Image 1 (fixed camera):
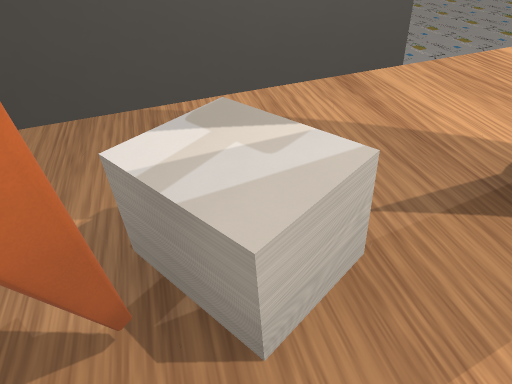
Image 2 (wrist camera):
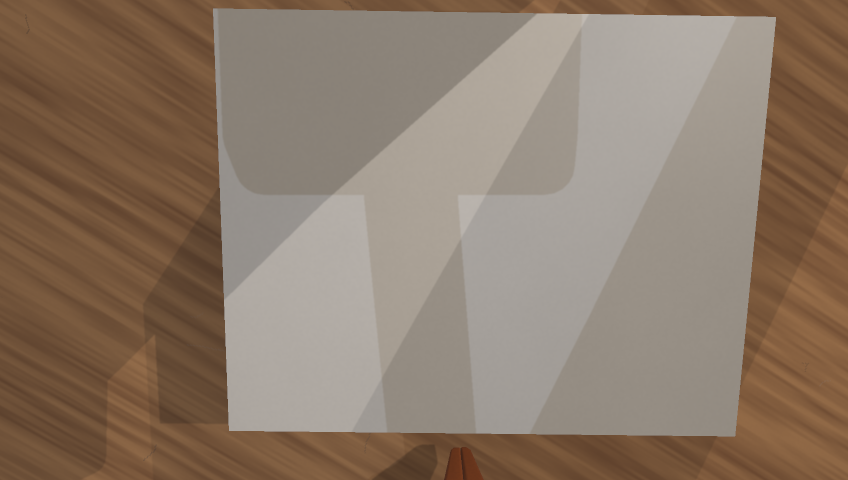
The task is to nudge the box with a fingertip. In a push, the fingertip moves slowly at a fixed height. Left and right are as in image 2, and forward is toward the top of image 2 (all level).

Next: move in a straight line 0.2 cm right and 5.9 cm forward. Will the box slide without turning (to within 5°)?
Yes

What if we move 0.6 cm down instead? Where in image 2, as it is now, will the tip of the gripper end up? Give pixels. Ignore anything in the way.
(458, 444)
